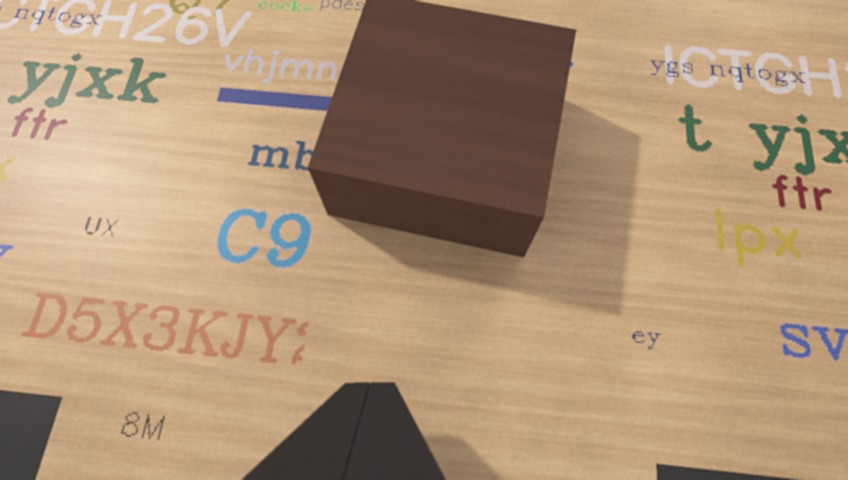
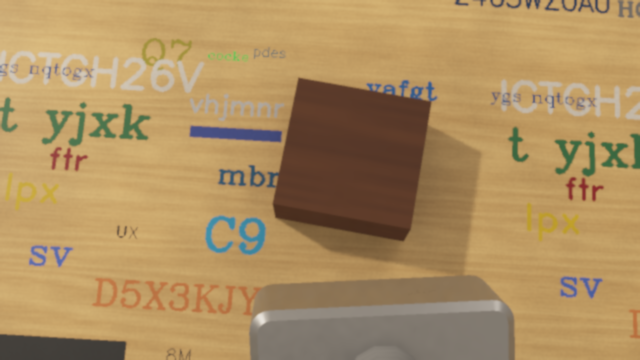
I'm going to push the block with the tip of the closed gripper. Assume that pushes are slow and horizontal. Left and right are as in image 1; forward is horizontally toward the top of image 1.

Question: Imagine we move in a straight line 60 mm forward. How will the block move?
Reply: It slides, and turns clockwise by about 30° (seen from above).

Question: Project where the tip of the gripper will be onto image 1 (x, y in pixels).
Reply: [382, 136]

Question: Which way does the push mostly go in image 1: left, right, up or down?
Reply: up
